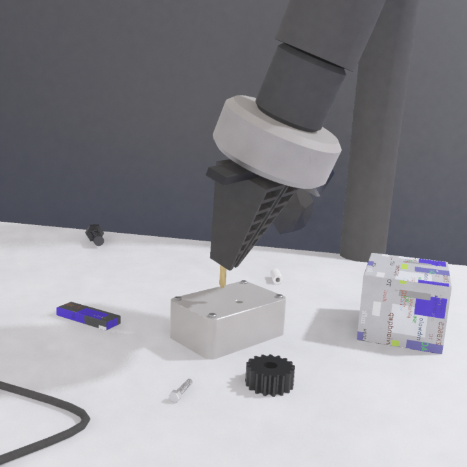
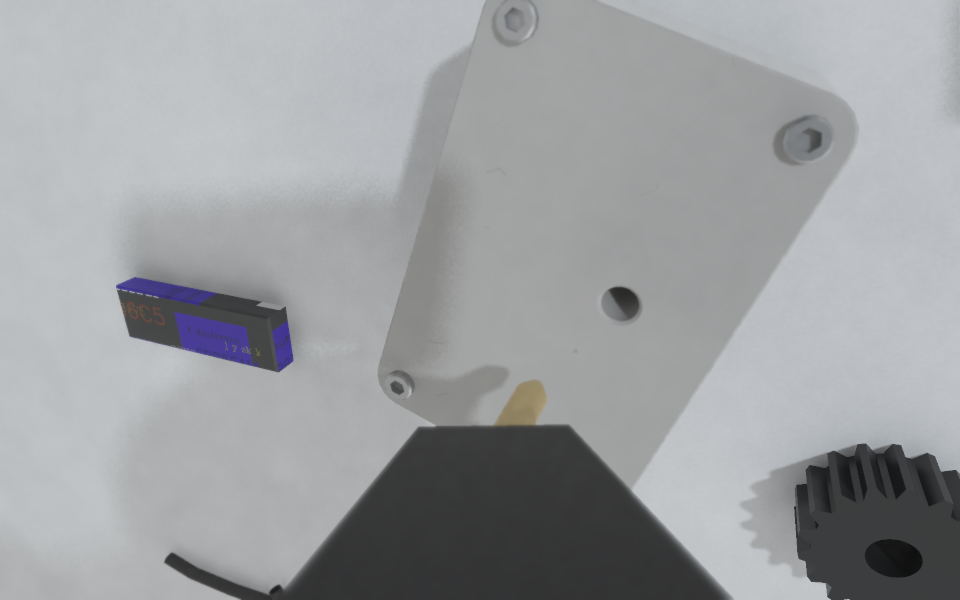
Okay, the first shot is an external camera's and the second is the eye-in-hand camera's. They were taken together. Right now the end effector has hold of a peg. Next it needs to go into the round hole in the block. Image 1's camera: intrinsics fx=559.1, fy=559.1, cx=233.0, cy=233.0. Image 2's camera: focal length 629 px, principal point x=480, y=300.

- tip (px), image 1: x=222, y=287
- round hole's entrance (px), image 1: x=238, y=301
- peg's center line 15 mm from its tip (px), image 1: x=223, y=267
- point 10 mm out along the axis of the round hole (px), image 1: x=239, y=288
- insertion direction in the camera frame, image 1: [-0.04, 0.97, 0.24]
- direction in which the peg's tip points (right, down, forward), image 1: [-0.05, 0.97, 0.24]
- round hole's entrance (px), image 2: x=619, y=305
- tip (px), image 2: x=536, y=385
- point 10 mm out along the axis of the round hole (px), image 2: x=605, y=334
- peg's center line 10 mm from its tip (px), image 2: x=514, y=424
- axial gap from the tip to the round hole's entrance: 12 mm
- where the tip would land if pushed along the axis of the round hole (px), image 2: x=557, y=349
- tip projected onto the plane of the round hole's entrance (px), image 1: x=221, y=302
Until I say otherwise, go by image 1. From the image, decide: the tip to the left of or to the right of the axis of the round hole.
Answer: left
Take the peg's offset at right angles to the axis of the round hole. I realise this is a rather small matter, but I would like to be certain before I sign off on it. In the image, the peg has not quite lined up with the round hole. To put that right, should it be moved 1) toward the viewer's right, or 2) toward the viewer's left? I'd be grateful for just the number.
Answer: 1
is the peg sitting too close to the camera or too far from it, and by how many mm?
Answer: too close to the camera, 4 mm
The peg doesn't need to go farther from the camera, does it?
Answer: Yes, it does.
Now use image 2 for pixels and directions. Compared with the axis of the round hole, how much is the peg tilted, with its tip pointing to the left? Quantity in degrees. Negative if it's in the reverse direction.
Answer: 1
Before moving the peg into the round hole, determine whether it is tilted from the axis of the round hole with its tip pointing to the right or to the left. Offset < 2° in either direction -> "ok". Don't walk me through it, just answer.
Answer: ok
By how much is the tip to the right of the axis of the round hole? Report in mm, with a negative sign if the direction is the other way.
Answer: -5
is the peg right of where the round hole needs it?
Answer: no
